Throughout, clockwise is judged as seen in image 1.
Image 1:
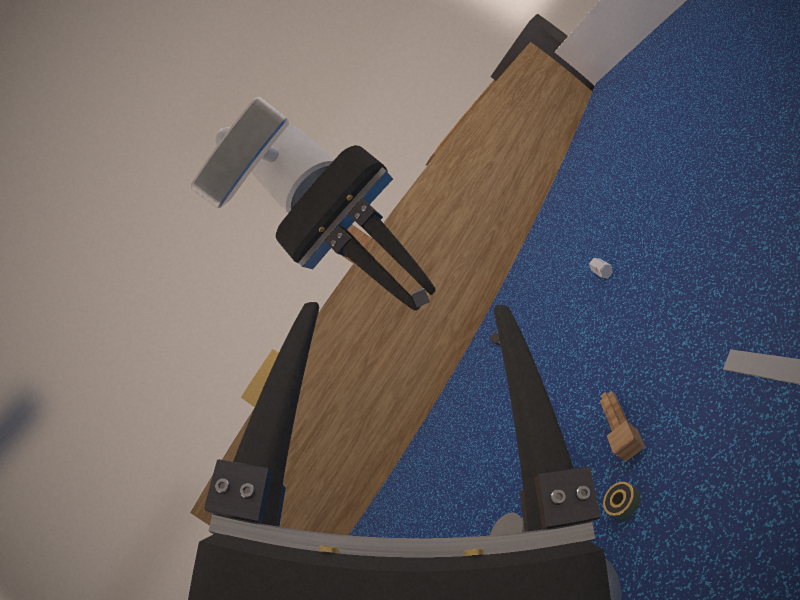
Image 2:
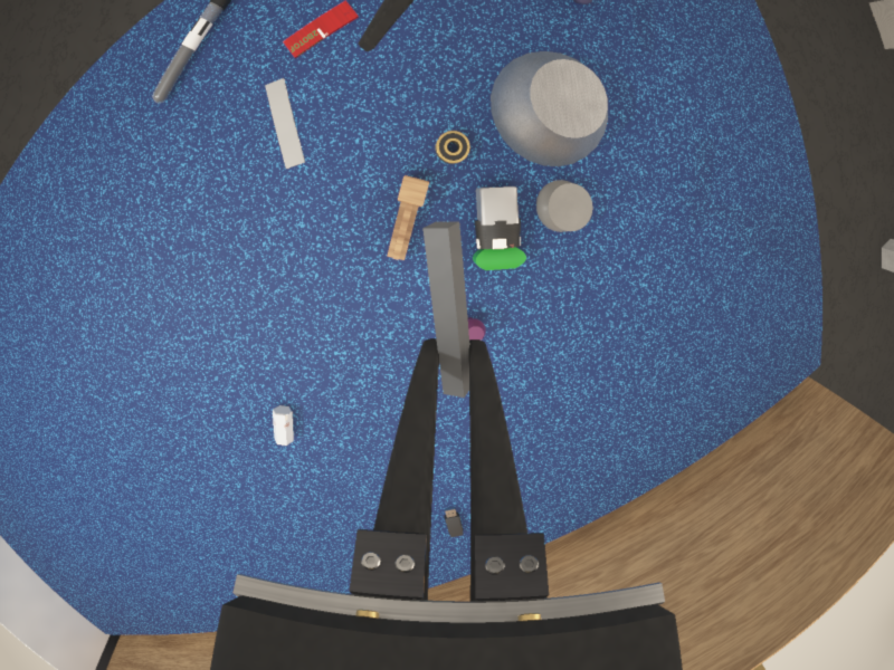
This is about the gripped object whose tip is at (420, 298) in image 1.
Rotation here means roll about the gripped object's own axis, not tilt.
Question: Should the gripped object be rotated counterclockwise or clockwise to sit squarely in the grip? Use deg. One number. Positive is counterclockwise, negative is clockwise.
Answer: 23
